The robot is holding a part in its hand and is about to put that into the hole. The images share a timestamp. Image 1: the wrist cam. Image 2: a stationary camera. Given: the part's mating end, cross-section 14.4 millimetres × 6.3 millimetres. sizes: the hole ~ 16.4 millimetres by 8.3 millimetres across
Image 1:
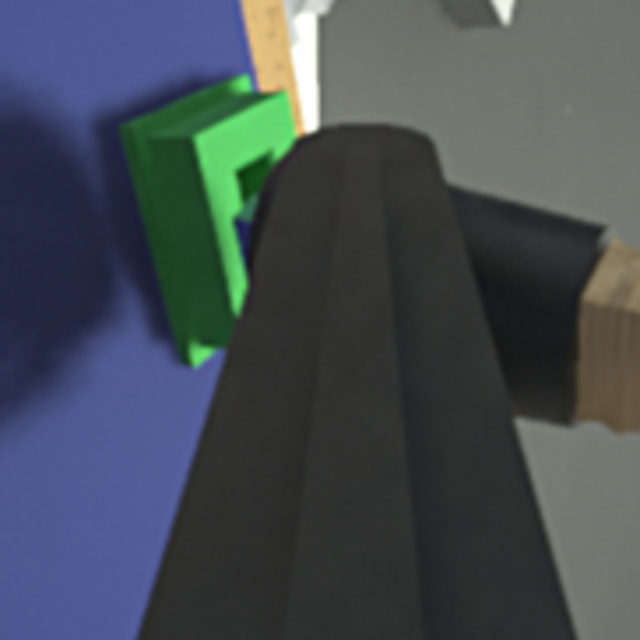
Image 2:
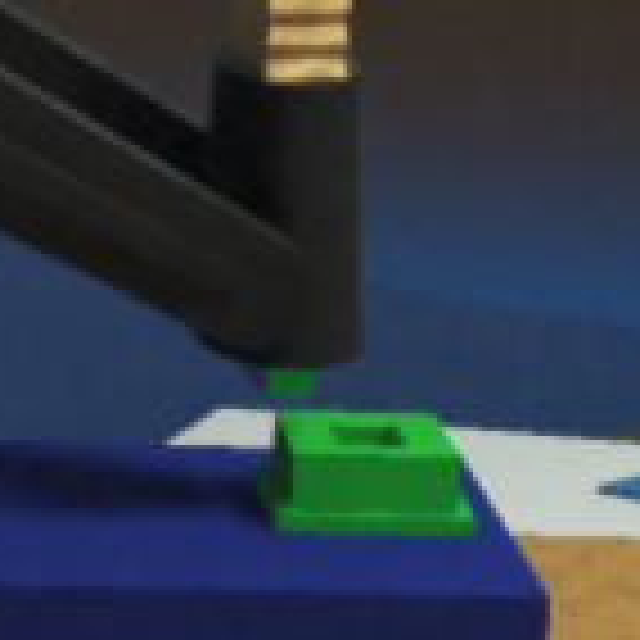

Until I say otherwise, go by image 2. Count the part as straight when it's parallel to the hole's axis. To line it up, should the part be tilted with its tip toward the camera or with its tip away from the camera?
Tilt it 10° with its tip toward the camera.
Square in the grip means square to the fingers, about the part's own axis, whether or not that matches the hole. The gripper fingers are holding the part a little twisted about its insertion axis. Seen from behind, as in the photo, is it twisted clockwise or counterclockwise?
Counterclockwise
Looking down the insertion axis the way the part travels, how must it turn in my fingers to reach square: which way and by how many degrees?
Clockwise, 12 degrees
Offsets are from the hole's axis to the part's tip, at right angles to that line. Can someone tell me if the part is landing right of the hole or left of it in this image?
It's landing left of it.
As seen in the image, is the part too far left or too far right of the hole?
Too far left
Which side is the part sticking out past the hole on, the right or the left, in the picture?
left
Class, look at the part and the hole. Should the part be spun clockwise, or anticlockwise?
clockwise
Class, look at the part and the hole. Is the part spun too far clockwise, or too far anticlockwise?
anticlockwise
